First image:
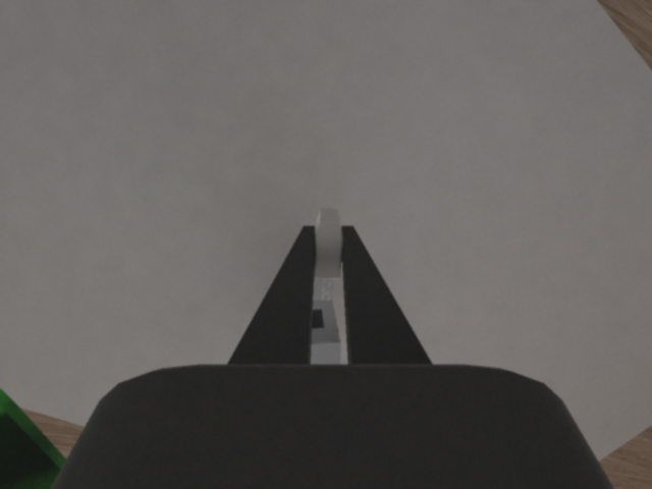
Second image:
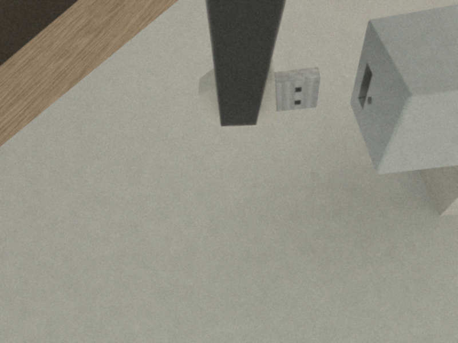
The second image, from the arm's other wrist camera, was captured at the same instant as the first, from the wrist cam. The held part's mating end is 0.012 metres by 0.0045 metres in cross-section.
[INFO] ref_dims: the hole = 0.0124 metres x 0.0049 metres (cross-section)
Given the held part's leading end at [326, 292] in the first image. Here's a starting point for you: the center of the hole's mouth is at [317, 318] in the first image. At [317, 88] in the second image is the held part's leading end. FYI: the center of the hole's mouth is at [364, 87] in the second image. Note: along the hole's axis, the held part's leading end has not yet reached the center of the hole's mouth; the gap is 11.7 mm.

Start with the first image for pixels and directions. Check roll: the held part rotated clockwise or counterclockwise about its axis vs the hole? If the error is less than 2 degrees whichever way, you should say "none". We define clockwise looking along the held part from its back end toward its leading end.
Clockwise

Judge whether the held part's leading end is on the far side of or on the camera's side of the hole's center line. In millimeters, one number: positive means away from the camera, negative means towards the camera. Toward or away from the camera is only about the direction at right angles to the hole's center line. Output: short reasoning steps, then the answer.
The first image: leading end at [326, 292], hole at [317, 318]
The second image: leading end at [317, 88], hole at [364, 87]
Let g be the gap along the axis, d the offset away from the first image's camera, and s the offset to the right in the first image
s ≈ 3.9 mm
In the first image it looks 10.1 mm out along the axis: 0.78 g + 0.62 d - 0.01 s = 10.1
In the second image it looks -1.7 mm across the axis (down is positive): 0.68 d - 0.73 s = -1.7
Solving: g = 11.7 mm, d = 1.7 mm
Answer: 1.7

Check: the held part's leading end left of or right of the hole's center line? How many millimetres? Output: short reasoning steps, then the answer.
Leading end at [326, 292], hole at [317, 318]
Gap along the axis ≈ 11.7 mm
Pushed straight in, it lands at [326, 315]
Its miss has a component of 9.3 px right
Scale that way ≈ 2.41 px/mm
Offset = 9.3 / 2.41 = 3.9 mm
Answer: 3.9 mm right

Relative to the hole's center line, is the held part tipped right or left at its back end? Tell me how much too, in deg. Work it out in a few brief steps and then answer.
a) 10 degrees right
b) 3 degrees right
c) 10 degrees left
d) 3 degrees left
Leading end at [326, 292]
30 mm back along its center line: [329, 223]
If it were straight, that would be at [324, 223]
The difference has a component of 4.3 px right
At about 2.75 px/mm, that's 4.3 / 2.75 = 1.6 mm
Its back end leans asin(1.6 / 30) = 3° that way, so its leading end points left
Answer: b
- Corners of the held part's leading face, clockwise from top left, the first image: [320, 284], [331, 284], [331, 301], [320, 300]
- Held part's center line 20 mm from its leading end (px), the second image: [248, 96]
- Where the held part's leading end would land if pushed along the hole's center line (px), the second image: [359, 81]

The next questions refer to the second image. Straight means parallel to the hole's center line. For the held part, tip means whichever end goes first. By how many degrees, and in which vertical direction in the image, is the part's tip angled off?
2° down

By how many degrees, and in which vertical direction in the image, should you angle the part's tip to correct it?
2° up
